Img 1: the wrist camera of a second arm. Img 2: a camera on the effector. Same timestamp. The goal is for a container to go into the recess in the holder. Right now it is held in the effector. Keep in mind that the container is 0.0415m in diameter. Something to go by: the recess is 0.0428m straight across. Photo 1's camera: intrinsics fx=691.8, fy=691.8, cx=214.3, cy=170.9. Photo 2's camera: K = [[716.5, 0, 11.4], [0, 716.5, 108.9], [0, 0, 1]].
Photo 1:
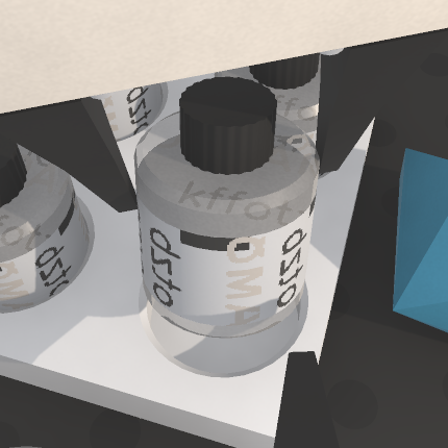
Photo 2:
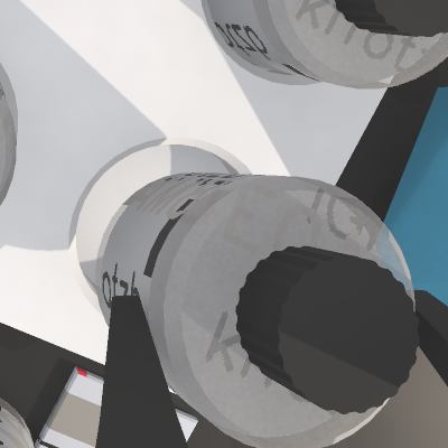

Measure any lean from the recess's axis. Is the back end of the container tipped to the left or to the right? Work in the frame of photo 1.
right
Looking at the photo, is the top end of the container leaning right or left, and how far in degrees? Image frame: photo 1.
Right, 3°
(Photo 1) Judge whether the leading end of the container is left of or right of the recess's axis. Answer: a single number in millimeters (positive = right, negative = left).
0
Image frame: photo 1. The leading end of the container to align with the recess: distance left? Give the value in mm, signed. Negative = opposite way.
0
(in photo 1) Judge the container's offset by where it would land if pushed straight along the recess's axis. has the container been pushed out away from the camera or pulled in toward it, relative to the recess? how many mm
pulled in toward the camera, 3 mm
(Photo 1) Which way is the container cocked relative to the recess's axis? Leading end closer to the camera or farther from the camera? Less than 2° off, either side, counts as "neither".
Closer
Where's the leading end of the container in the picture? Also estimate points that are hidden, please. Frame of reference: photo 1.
[223, 279]
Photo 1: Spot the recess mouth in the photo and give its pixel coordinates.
[223, 296]
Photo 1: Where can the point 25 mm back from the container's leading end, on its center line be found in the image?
[225, 205]
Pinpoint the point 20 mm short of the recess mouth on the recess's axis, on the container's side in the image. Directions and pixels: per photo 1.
[221, 256]
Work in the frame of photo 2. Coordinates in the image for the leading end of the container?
[189, 272]
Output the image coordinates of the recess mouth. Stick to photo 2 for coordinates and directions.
[171, 239]
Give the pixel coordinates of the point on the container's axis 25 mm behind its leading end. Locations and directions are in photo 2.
[247, 294]
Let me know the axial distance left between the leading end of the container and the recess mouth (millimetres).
13
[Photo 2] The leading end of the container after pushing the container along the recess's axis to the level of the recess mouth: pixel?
[170, 250]
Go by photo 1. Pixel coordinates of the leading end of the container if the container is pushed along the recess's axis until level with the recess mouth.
[224, 304]
